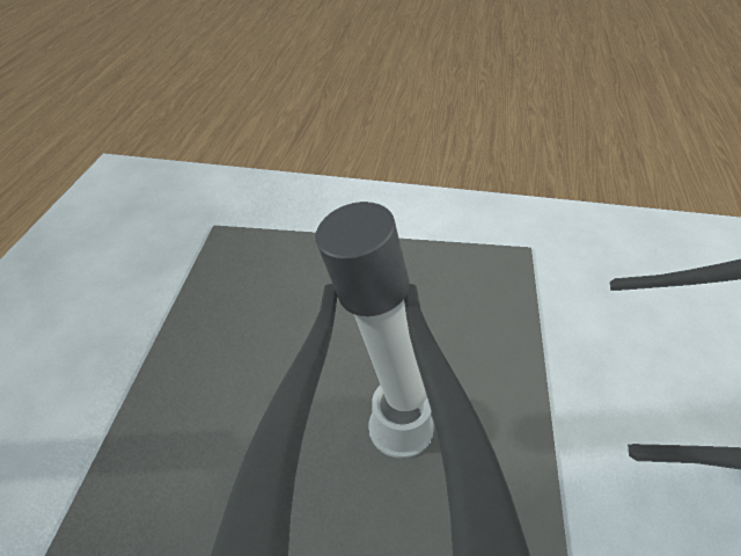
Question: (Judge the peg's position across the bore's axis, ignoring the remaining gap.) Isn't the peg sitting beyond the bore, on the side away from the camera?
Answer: No

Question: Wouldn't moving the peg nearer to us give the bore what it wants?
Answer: No

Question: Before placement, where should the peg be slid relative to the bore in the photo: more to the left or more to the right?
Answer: It should be slid more to the left.

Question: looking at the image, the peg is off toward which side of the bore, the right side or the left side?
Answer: the right side

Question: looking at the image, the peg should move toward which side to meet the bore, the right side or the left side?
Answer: the left side

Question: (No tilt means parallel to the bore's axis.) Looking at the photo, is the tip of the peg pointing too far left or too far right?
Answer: It's pointing too far right.

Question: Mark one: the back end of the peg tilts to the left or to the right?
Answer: left

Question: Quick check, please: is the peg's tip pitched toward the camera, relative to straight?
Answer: No
